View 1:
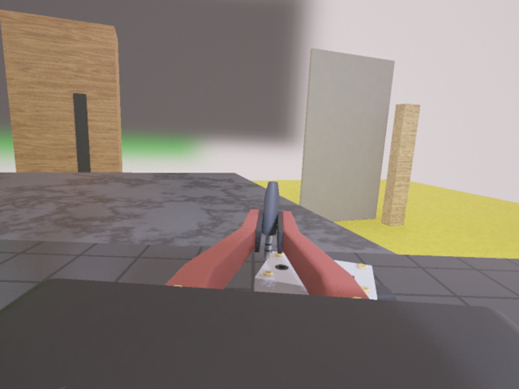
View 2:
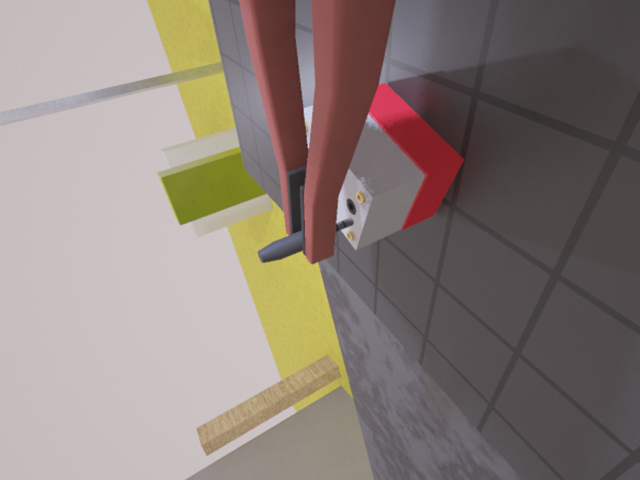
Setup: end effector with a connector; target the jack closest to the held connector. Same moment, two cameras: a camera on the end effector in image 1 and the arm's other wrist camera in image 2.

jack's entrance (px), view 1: (281, 267)
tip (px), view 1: (267, 257)
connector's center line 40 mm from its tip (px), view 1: (272, 185)
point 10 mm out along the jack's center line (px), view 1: (282, 249)
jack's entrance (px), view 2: (351, 206)
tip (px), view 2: (352, 221)
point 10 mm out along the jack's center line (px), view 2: (331, 214)
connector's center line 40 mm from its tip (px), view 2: (263, 255)
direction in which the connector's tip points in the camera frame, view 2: [0.87, -0.35, 0.35]
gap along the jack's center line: 5.0 mm
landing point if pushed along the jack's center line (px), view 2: (362, 216)
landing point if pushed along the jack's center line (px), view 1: (266, 266)
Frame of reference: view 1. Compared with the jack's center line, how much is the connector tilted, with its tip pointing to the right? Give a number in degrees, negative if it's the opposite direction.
-1.4
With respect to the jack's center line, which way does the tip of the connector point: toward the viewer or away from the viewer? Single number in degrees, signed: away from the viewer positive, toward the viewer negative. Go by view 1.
+1.1
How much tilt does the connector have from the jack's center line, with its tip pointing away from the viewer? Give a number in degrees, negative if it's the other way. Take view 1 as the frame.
+1.1
